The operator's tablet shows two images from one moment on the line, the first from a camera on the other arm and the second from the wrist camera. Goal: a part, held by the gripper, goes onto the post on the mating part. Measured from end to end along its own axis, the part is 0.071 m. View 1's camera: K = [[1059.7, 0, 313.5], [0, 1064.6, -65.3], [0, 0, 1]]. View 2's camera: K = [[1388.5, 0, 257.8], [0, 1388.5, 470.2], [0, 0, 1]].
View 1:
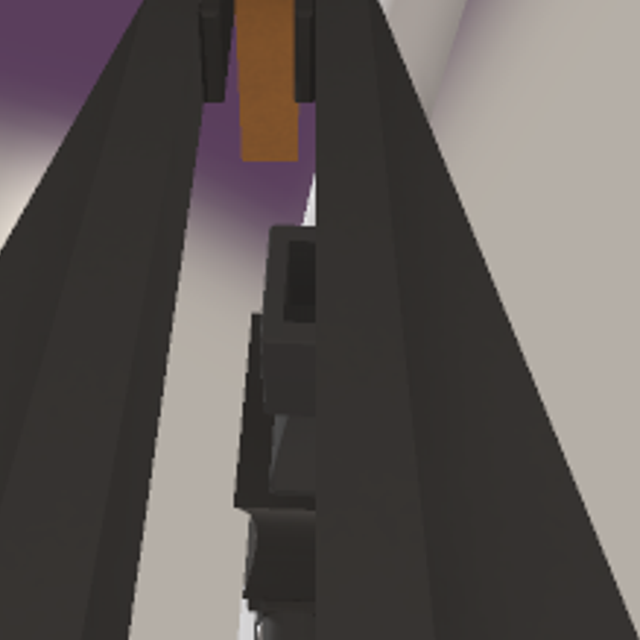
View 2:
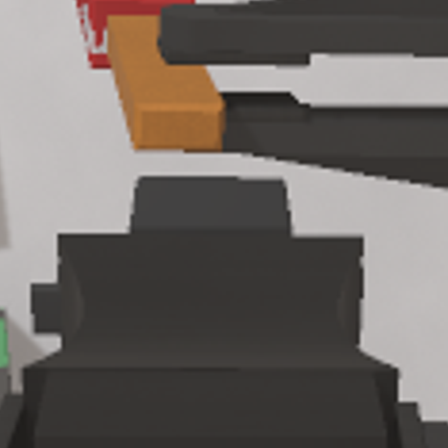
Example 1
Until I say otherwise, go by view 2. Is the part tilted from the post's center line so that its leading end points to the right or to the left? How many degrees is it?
Right, 6.9°

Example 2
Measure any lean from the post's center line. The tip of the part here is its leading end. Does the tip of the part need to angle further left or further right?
Further left

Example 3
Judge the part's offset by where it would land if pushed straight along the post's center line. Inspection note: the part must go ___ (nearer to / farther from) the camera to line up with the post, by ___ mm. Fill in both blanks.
Nearer to, 4.9 mm

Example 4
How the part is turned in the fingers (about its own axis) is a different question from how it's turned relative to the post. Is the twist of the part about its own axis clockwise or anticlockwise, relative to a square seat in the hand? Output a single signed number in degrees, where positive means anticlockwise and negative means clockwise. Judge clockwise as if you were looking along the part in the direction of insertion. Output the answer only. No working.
0.0

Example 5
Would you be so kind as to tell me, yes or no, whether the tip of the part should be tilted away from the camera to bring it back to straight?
No

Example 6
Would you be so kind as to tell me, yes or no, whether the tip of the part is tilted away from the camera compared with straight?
Yes

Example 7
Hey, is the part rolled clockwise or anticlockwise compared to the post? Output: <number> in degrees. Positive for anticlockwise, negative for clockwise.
2.3

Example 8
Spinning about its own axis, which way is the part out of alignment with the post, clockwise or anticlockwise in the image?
It's out anticlockwise.
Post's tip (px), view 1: (271,132)
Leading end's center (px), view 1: (311,280)
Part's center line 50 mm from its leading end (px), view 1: (312,470)
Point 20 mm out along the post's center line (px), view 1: (274,252)
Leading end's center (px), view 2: (210,225)
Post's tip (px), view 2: (179,129)
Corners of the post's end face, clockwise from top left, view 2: (141,111), (218,112), (216,147), (140,146)
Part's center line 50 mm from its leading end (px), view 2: (211,422)
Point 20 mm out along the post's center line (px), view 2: (197,177)
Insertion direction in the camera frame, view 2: [-0.16, -0.50, 0.85]
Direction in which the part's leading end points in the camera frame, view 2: [-0.03, -0.50, 0.87]
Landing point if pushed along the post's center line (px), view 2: (188,164)
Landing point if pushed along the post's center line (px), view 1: (311,139)
